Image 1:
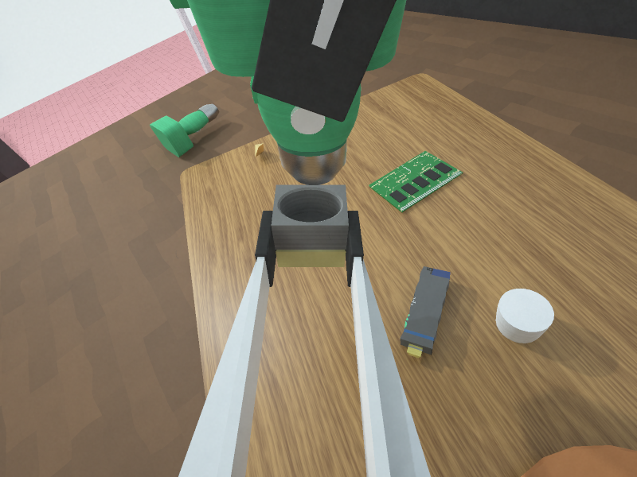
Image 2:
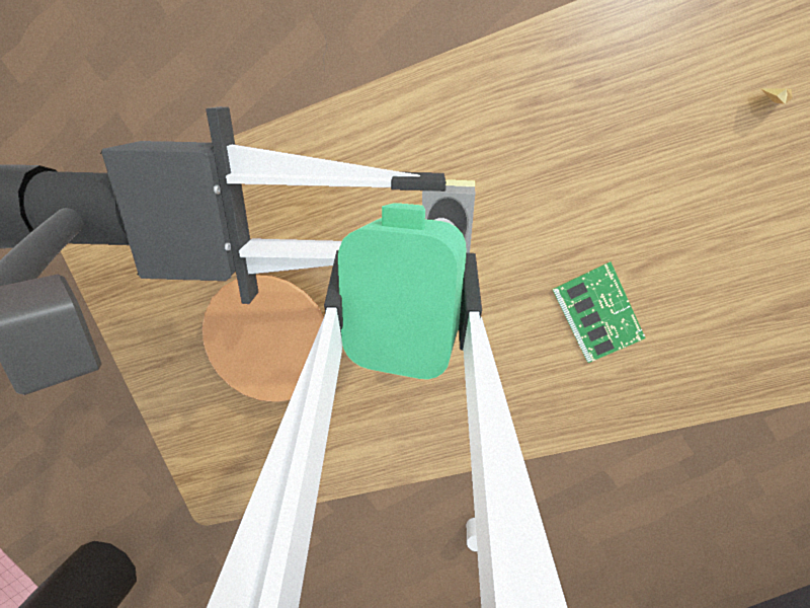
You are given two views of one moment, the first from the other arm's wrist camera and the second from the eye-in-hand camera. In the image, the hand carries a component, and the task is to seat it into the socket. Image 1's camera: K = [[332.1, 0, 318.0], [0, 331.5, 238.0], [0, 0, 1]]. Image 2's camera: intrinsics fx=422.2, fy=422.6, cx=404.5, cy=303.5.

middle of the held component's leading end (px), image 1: (314,173)
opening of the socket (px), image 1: (310,203)
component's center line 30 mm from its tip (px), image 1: (310,121)
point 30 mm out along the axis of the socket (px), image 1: (309,155)
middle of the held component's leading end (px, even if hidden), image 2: (444,241)
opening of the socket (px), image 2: (446,225)
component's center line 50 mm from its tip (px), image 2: (421,272)
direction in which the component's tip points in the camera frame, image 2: [0.28, -0.40, 0.87]
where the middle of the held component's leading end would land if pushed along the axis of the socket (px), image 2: (446,229)
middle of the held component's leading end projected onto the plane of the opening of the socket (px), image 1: (314,203)
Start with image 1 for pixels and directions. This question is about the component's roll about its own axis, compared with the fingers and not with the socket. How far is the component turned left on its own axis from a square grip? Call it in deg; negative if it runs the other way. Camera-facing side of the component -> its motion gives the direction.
1
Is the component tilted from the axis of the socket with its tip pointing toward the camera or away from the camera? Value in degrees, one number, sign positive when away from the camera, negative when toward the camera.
8
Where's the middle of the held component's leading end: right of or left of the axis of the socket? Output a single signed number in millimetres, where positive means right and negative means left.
2.3
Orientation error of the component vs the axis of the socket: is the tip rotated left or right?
right
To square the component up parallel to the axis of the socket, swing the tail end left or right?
right
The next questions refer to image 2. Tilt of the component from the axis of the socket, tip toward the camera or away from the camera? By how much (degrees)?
away, 2 deg
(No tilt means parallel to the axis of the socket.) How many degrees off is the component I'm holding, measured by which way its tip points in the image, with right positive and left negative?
9°
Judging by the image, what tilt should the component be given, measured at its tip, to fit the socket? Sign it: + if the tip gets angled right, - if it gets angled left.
-9°
